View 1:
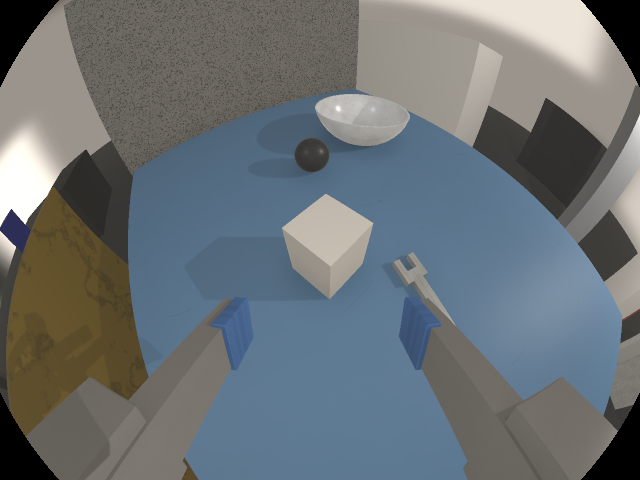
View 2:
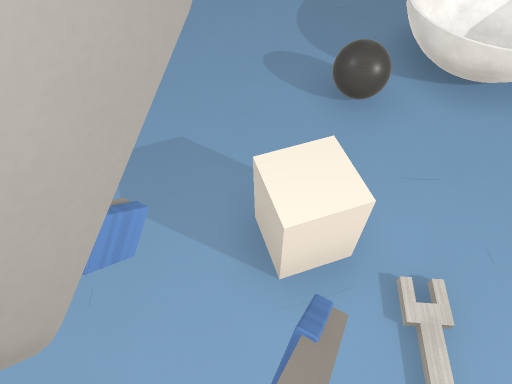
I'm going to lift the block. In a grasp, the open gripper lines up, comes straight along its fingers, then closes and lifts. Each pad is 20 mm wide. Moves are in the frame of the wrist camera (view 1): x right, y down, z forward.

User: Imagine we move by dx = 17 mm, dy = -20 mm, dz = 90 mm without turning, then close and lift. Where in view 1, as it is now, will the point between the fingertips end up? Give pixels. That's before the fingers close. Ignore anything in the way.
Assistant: [343, 260]

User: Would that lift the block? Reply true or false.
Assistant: false

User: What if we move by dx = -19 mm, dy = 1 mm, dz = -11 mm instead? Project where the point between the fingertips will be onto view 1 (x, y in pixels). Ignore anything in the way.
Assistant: [281, 331]

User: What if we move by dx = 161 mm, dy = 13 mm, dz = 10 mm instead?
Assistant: [531, 305]

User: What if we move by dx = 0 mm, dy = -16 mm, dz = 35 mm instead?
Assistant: [324, 275]

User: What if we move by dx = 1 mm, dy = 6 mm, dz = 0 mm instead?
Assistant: [327, 332]

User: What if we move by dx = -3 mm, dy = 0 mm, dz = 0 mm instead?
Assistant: [319, 321]

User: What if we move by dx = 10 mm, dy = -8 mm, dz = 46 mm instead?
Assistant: [340, 285]

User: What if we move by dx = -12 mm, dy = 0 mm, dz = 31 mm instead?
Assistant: [305, 303]

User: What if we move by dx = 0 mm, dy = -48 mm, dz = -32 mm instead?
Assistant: [329, 208]
